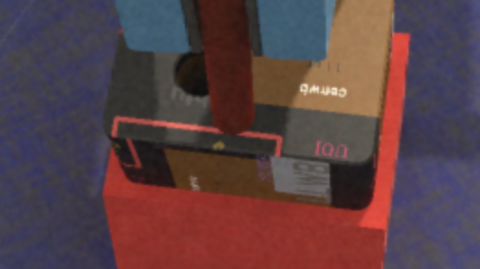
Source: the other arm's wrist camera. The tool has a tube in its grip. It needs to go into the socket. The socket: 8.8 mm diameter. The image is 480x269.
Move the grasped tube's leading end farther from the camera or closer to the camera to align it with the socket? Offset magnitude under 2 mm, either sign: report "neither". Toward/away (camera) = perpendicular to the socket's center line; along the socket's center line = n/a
farther
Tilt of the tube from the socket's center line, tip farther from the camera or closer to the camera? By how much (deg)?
closer, 2°
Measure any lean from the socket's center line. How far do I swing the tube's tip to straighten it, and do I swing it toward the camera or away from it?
2°, away from the camera
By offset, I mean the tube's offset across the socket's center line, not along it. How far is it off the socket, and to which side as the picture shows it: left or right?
3.6 mm to the right
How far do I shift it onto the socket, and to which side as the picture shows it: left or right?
3.6 mm to the left
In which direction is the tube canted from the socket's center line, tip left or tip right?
left
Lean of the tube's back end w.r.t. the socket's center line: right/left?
right
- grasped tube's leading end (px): (233, 115)
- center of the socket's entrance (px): (200, 71)
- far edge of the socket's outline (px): (195, 48)
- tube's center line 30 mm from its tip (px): (226, 32)
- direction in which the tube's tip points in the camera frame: [0.02, 0.37, 0.93]
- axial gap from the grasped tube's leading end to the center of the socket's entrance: 10.9 mm
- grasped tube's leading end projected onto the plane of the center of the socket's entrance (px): (237, 138)
